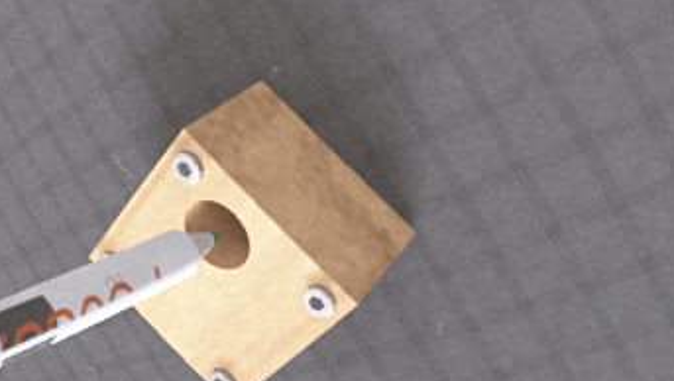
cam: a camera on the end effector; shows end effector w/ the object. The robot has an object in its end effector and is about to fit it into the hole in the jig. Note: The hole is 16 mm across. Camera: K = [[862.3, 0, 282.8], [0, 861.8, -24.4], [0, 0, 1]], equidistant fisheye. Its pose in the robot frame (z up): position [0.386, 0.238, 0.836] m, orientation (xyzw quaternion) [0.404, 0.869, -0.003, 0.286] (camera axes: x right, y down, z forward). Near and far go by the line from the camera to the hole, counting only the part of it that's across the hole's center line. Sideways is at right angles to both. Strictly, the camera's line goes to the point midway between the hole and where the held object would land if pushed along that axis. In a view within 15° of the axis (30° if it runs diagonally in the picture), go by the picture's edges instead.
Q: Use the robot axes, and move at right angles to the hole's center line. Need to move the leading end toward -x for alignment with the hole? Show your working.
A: Move toward the bottom of the picture ≈ -0.1 mm, along [0.11, 0.99, 0.00]
Move further from the camera ≈ 9.7 mm, along [0.99, -0.11, 0.00]
x: -0.1 × 0.11 + 9.7 × 0.99 = 9.6 mm
Final answer: no

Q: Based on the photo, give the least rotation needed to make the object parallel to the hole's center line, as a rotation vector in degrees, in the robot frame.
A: [-8, 8, 0]

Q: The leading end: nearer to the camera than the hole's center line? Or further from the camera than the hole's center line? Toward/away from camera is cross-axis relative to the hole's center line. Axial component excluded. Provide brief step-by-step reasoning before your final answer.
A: Leading end at (217, 234), hole at (216, 235)
Gap along the axis ≈ 8.9 mm
Pushed straight in, it lands at (243, 214)
Its miss has a component of 34.7 px nearer to the camera
Scale that way ≈ 3.56 px/mm
Offset = 34.7 / 3.56 = 9.7 mm
Final answer: nearer

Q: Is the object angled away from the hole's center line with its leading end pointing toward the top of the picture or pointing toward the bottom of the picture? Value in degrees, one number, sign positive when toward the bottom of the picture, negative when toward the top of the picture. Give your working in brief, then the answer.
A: Leading end at (217, 234)
30 mm back along its center line: (108, 285)
If it were straight, that would be at (114, 316)
The difference has a component of 27.8 px toward the top of the picture
At about 6.25 px/mm, that's 27.8 / 6.25 = 4.4 mm
Its rear end leans asin(4.4 / 30) = 8° that way, so its leading end points toward the bottom of the picture
Final answer: 8

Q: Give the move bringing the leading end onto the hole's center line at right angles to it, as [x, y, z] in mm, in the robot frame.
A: [9.7, -1.1, 0.0]

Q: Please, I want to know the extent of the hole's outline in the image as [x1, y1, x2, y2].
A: [184, 199, 250, 269]

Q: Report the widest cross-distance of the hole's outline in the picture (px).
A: 79 px

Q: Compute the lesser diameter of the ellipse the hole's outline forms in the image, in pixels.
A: 54 px

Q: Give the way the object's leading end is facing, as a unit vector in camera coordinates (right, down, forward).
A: [0.52, -0.04, 0.85]

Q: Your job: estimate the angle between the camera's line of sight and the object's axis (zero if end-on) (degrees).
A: 40°

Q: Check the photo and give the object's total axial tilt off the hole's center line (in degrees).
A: 11°
